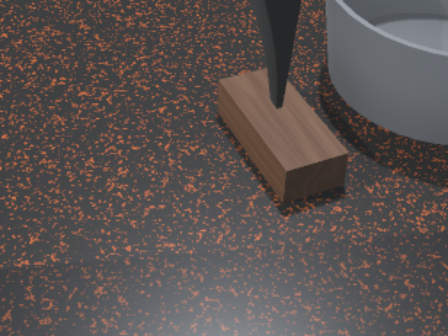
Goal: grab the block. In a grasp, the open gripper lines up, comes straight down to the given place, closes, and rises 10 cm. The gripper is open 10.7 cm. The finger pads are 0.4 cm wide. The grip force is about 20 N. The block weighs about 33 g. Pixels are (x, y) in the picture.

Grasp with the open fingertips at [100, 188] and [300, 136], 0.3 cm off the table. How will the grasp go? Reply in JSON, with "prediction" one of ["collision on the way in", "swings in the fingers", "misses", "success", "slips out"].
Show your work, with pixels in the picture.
Way in: a finger hits the block at [305, 113].
Answer: {"prediction": "collision on the way in"}
